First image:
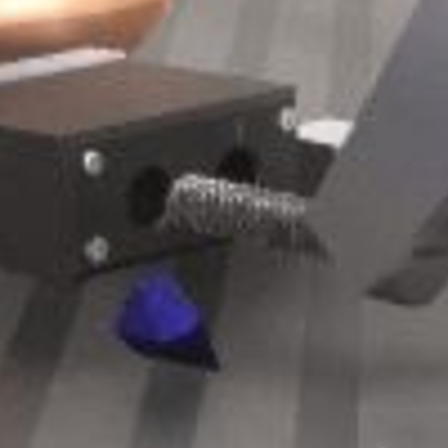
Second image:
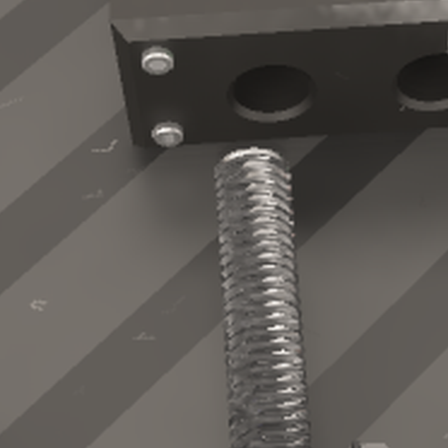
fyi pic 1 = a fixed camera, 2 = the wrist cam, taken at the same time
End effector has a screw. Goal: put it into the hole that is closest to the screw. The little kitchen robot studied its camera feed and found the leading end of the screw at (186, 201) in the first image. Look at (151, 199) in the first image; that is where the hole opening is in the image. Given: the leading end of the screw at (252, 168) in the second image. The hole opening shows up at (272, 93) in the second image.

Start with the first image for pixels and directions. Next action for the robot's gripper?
Shift the screw 0.8 mm toward the bottom of the picture and 3.9 mm further from the camera. Then push it straight in.
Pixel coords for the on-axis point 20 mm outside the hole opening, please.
(226, 214)
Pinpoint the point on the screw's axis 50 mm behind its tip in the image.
(386, 244)
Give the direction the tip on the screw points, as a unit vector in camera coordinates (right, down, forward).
[-0.70, -0.25, 0.67]
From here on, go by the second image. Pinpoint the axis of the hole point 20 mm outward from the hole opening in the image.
(282, 218)
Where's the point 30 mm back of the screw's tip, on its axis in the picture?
(266, 372)
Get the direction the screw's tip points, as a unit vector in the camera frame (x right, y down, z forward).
[-0.07, -0.91, 0.41]
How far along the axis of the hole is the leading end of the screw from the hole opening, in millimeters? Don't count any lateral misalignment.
13.2 mm
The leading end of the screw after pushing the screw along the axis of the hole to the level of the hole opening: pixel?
(245, 86)
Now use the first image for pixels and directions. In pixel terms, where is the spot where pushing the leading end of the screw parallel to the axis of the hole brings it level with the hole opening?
(137, 192)
